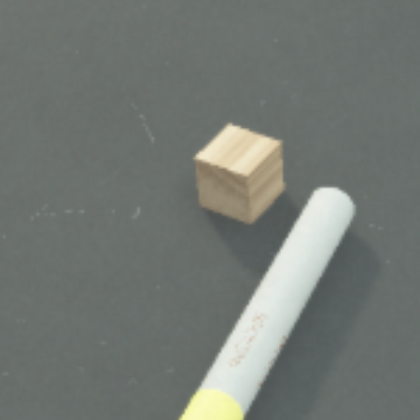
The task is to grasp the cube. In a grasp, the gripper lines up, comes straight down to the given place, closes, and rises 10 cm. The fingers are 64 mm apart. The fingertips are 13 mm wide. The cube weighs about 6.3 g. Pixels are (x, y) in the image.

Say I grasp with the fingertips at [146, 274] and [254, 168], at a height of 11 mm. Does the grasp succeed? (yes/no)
no
